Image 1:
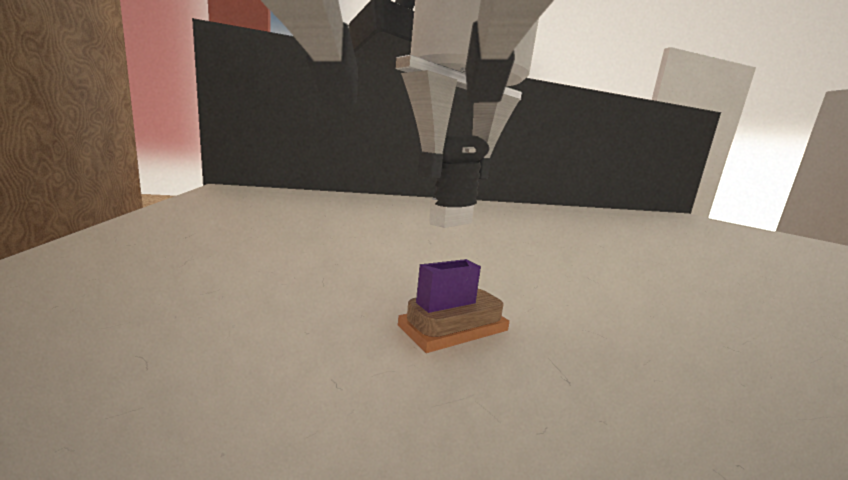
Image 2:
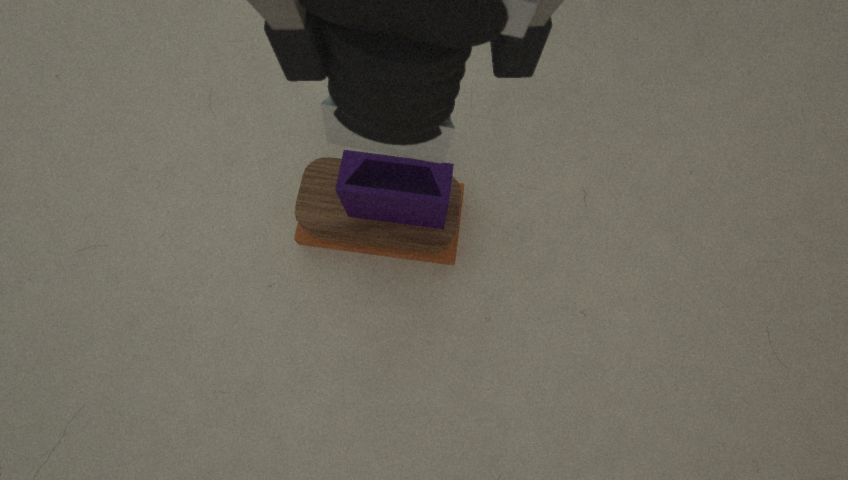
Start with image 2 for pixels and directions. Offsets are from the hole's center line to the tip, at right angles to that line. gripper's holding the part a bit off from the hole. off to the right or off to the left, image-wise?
to the left
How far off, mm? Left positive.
0.6 mm
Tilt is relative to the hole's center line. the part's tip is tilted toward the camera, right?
yes
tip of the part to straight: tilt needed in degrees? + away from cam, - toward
+3°
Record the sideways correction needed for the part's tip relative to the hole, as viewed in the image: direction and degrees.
Right, 7°
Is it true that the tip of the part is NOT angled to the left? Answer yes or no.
no
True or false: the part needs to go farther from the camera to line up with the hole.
True
